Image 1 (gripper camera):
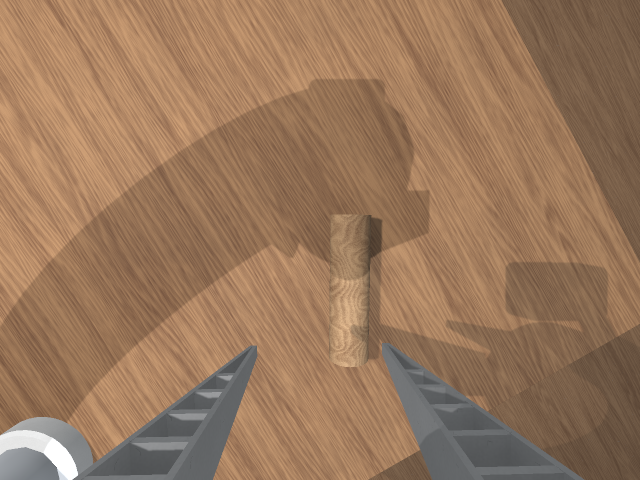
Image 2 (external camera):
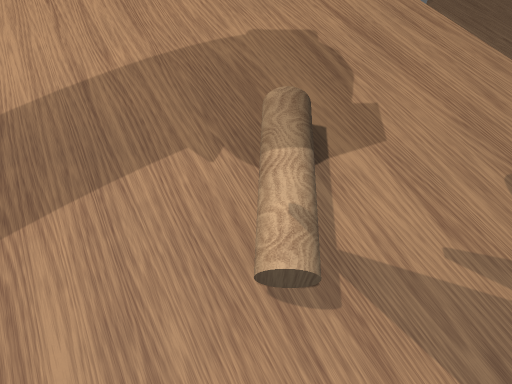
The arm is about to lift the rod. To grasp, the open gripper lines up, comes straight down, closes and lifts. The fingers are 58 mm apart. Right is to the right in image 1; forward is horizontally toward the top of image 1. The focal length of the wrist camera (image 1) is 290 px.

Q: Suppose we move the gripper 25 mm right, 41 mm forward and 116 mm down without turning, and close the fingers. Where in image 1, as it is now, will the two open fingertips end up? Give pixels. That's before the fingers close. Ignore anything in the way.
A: (314, 242) and (381, 241)

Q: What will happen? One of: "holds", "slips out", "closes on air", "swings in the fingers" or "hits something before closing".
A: holds
